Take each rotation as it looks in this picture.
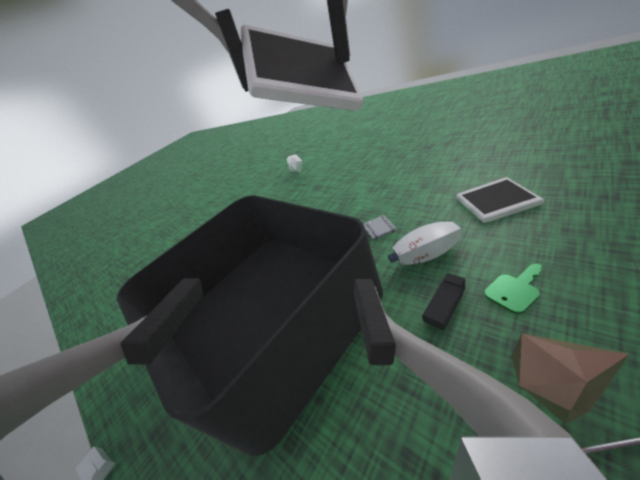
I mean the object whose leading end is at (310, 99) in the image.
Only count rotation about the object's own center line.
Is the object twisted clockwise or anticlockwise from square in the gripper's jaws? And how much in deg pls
26° clockwise

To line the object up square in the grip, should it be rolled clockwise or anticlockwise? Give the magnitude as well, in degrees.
26° anticlockwise

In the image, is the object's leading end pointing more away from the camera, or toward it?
Toward
